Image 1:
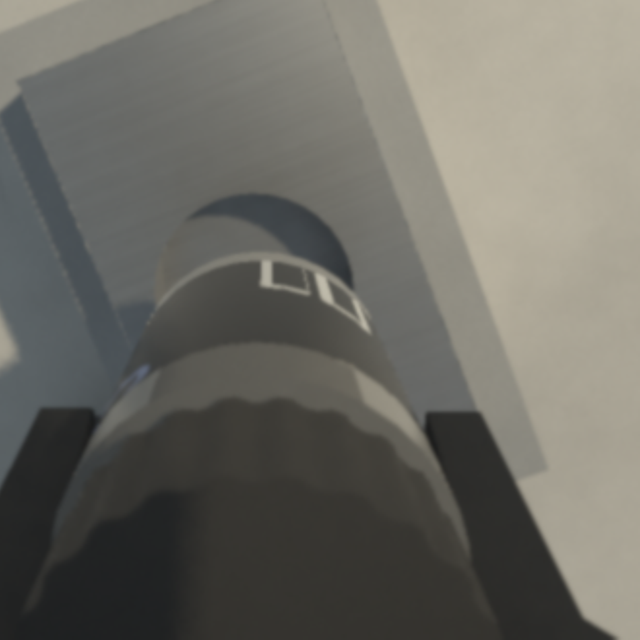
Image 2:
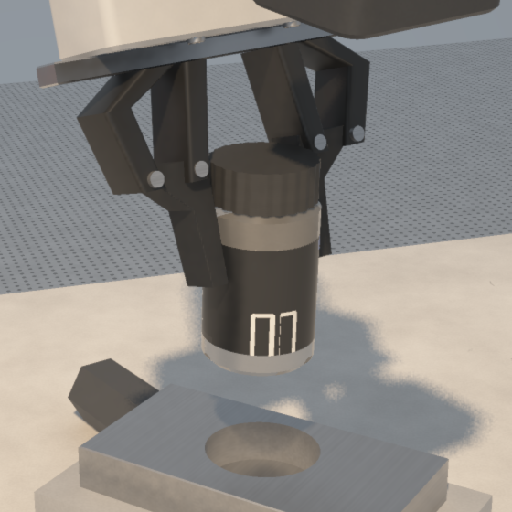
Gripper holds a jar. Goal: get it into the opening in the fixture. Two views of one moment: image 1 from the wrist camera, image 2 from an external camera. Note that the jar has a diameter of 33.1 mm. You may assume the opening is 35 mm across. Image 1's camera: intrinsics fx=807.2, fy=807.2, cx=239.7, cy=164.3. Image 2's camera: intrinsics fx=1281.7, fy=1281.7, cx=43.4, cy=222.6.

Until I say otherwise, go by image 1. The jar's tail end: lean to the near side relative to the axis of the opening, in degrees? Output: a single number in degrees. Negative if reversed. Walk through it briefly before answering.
Leading end at (260, 368)
50 mm back along its center line: (257, 602)
If it were straight, that would be at (260, 625)
The difference has a component of 23.0 px to the near side
At about 12.19 px/mm, that's 23.0 / 12.19 = 1.9 mm
Its tail end leans asin(1.9 / 50) = 2° that way, so its leading end points to the far side
=> +2
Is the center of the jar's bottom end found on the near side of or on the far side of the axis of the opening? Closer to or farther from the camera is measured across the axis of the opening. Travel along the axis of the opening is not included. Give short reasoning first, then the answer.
Image 1: leading end at (260, 368), opening at (253, 291)
Image 2: leading end at (257, 353), opening at (262, 448)
Let g be the gap along the axis, d the offset away from image 1's camera, and s the offset to the right in image 1
s ≈ 1.1 mm
In image 1 it looks 10.3 mm out along the axis: 0.29 g + 0.96 d - 0.01 s = 10.3
In image 2 it looks 27.8 mm out along the axis: 0.88 g + 0.37 d - 0.3 s = 27.8
Solving: g = 31.4 mm, d = 1.2 mm
=> Far side
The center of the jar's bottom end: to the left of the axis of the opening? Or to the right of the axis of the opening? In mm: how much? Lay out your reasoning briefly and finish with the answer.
Leading end at (260, 368), opening at (253, 291)
Gap along the axis ≈ 31.5 mm
Pushed straight in, it lands at (260, 298)
Its miss has a component of 6.4 px right
Scale that way ≈ 5.72 px/mm
Offset = 6.4 / 5.72 = 1.1 mm
=> 1.1 mm right
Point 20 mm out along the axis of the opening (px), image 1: (252, 330)
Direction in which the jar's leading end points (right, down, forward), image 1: [0.03, -0.10, 0.99]
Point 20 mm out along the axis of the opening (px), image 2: (262, 389)
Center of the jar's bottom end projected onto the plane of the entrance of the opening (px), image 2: (256, 447)
